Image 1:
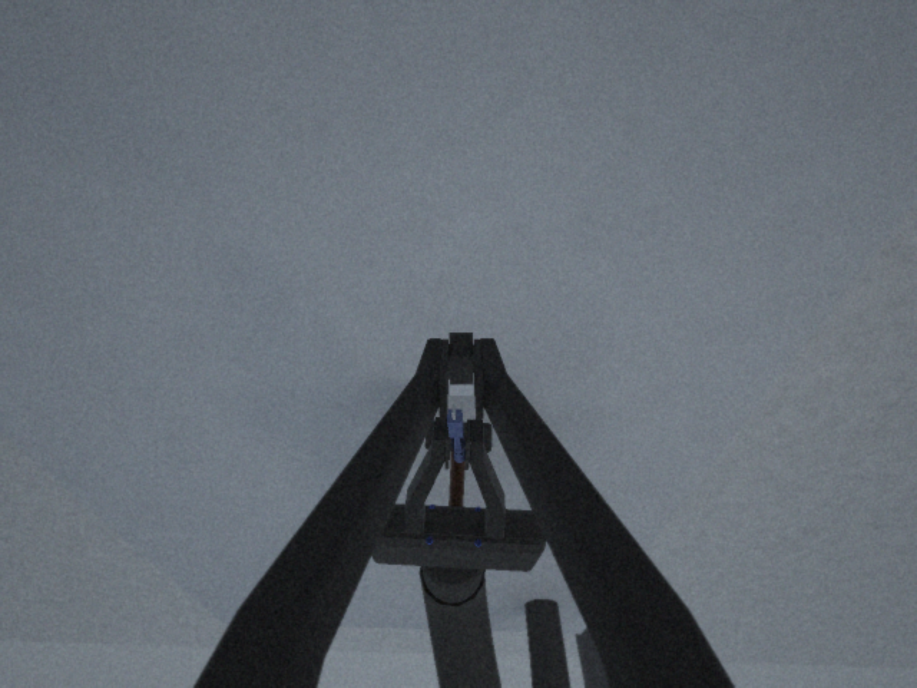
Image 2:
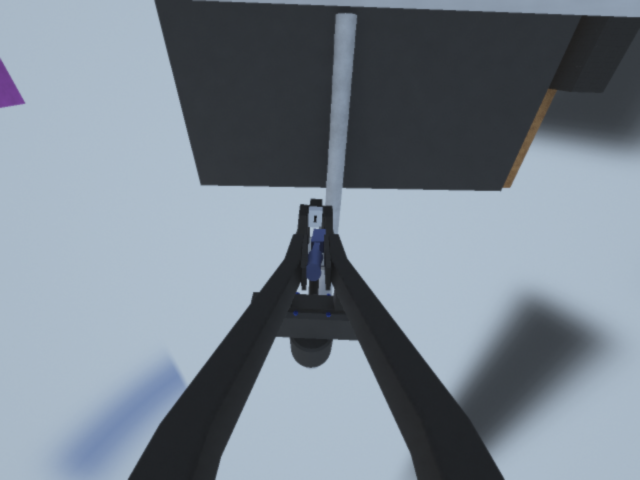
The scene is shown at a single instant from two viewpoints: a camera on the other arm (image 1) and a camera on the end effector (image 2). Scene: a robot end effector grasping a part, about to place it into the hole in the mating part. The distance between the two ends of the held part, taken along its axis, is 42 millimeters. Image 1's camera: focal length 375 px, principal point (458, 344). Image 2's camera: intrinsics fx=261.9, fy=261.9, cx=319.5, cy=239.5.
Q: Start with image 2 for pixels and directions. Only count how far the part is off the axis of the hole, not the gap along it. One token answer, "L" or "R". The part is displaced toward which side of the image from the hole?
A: R
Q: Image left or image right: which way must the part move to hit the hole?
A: Image left
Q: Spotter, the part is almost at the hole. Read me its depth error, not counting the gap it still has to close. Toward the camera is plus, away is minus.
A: +2 mm
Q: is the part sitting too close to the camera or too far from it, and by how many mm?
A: too close to the camera, 2 mm
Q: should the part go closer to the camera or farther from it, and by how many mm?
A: farther from the camera, 2 mm
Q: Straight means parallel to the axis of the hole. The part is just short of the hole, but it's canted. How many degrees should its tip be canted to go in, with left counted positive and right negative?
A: +4°
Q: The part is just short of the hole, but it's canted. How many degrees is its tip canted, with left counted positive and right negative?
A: -4°
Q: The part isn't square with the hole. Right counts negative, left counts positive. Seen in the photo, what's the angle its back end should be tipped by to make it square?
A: -4°
